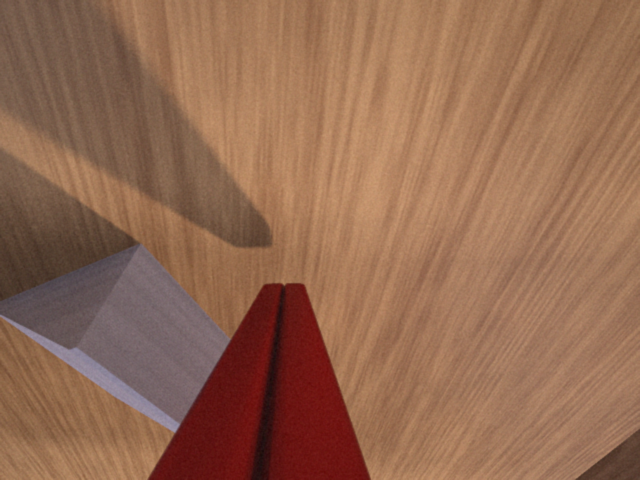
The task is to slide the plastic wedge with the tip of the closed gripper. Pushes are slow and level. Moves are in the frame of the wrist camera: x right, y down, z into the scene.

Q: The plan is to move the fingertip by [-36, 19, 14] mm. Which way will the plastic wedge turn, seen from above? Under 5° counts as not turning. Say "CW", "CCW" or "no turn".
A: CW

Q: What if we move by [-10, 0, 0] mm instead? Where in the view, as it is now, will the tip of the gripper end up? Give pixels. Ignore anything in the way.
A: [248, 289]

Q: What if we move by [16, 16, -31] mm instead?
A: [356, 399]

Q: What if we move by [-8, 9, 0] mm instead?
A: [256, 325]

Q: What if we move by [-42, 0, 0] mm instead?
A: [126, 289]

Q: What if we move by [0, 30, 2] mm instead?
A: [285, 399]

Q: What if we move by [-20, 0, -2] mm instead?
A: [207, 290]
